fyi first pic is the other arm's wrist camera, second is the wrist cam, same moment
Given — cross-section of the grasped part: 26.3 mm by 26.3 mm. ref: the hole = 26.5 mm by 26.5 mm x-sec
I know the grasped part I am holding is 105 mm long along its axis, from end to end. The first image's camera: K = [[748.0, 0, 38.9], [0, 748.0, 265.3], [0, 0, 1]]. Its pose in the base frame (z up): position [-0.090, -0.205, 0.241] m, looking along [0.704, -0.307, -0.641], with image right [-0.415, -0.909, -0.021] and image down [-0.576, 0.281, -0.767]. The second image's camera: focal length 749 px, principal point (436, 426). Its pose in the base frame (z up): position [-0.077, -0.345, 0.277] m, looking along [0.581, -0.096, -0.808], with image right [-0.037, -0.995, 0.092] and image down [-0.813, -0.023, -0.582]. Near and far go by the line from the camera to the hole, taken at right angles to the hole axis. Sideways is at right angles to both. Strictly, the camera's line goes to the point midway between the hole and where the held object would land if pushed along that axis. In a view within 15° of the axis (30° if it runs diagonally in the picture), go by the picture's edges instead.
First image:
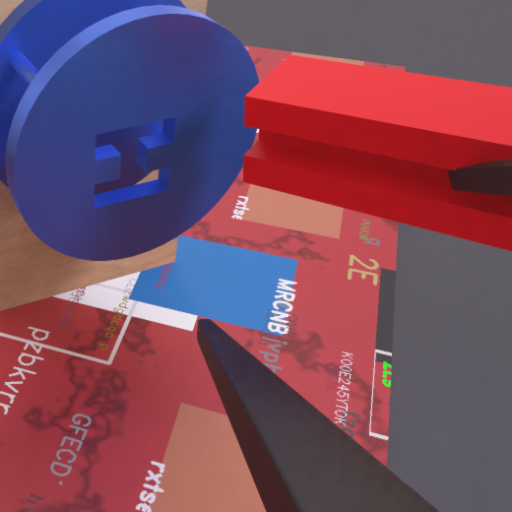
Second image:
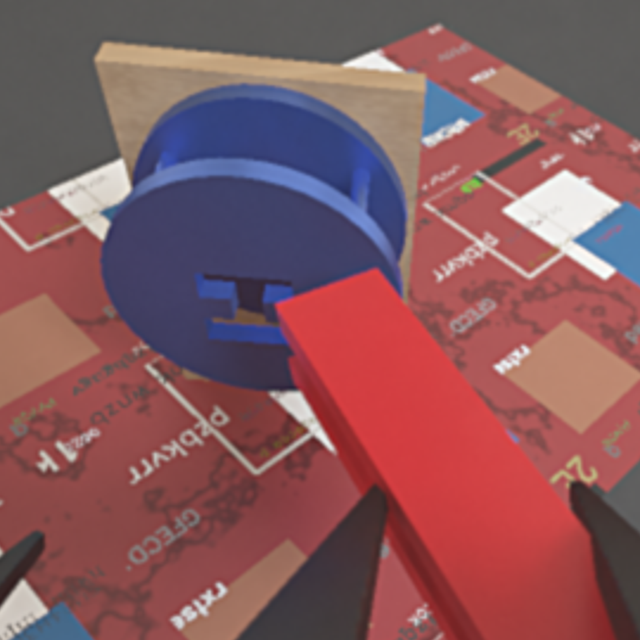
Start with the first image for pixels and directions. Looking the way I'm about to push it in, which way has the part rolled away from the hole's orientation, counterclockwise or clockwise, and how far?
Counterclockwise, 5°.

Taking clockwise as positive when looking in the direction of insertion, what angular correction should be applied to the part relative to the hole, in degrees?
5°

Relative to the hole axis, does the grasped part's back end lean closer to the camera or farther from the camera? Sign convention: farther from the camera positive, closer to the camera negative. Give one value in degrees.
16

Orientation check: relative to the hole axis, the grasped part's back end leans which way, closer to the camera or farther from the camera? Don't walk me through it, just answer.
farther

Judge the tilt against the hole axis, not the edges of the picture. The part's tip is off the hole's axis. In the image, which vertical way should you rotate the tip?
Up

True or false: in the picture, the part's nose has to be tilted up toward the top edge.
True

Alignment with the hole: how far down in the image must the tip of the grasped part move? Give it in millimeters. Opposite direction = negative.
34.6

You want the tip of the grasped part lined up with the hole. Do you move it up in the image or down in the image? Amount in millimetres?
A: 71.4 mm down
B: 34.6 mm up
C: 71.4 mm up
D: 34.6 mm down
D

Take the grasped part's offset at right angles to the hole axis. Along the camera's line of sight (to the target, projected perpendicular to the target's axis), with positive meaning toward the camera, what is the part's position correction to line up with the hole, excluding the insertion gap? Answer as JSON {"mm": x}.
{"mm": 3.8}

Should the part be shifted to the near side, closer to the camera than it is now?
Yes
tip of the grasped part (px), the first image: (266, 118)
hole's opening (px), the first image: (133, 163)
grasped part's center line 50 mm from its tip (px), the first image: (462, 158)
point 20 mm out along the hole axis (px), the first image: (165, 197)
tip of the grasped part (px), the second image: (334, 327)
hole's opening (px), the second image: (248, 311)
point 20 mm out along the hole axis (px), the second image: (236, 363)
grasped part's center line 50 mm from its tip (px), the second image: (428, 465)
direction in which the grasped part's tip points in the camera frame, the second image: [-0.48, -0.67, 0.57]
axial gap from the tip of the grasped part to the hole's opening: 23.7 mm
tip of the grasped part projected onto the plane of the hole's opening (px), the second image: (342, 262)
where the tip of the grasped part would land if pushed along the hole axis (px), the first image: (220, 83)
